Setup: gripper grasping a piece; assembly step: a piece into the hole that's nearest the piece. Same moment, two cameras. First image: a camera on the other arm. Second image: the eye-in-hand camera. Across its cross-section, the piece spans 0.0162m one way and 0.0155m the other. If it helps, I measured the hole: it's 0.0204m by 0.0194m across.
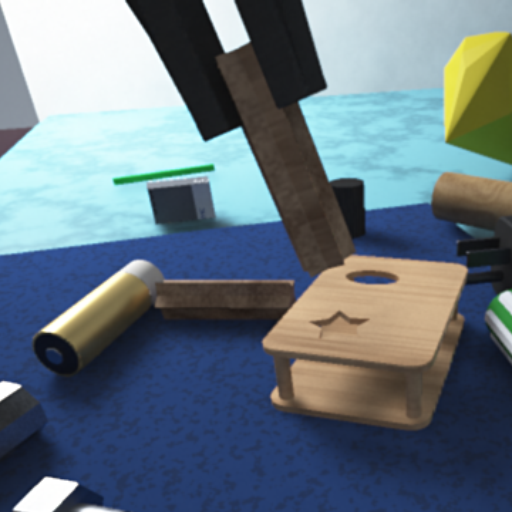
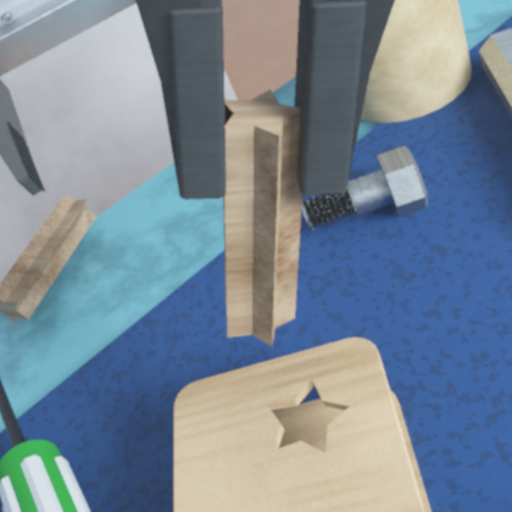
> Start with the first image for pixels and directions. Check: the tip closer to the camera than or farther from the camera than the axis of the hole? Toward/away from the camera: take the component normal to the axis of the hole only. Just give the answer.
Closer
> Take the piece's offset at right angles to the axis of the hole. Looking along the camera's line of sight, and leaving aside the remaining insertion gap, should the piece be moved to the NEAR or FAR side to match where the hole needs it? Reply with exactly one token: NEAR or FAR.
FAR
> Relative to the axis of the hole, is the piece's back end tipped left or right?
Left
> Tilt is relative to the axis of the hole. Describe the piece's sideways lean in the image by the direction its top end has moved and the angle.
Left, 18.5°
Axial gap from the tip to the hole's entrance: 24.5 mm
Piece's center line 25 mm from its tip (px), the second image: (258, 235)
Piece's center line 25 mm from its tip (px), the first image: (292, 175)
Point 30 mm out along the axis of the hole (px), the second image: (262, 336)
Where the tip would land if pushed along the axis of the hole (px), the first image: (334, 341)
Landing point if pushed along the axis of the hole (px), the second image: (290, 383)
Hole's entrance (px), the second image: (305, 417)
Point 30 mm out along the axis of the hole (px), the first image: (333, 231)
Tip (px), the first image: (329, 264)
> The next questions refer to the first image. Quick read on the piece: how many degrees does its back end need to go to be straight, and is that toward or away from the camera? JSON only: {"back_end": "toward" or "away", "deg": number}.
{"back_end": "toward", "deg": 7.9}
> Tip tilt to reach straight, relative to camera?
7.9° away from the camera.
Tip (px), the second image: (256, 319)
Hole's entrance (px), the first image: (339, 324)
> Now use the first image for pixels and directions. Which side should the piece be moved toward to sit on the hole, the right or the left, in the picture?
right
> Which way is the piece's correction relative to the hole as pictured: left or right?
Right
